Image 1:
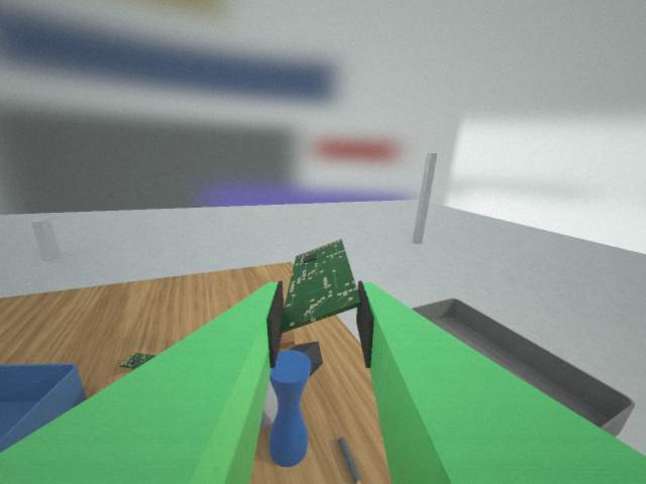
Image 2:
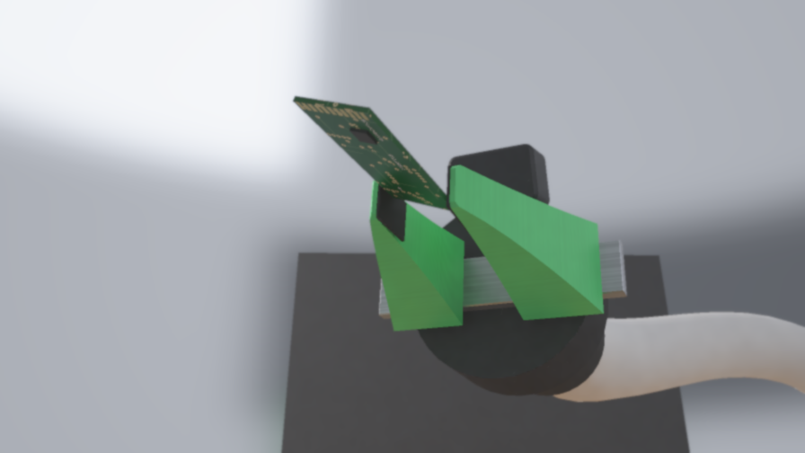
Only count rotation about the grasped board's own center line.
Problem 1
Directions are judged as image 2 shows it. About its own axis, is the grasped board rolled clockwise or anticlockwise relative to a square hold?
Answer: Clockwise
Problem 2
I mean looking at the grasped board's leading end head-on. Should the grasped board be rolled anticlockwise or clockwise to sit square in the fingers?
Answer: Anticlockwise
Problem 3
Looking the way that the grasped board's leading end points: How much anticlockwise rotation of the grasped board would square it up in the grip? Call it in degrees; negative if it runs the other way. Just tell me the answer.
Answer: -21
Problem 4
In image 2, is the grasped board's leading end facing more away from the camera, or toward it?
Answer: Toward
